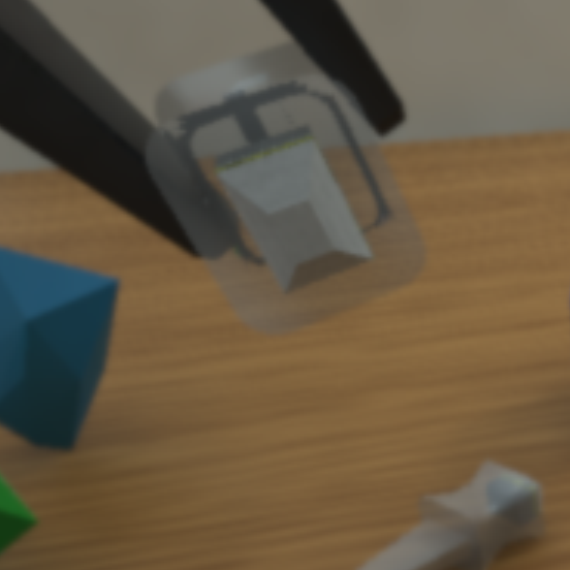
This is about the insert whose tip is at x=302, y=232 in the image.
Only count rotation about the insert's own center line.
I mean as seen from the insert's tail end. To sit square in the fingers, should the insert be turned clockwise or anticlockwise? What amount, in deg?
16° clockwise
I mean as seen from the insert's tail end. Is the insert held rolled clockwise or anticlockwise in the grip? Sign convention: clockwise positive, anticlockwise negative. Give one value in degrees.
-16
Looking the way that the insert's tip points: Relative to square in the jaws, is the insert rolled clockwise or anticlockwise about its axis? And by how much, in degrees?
16° anticlockwise
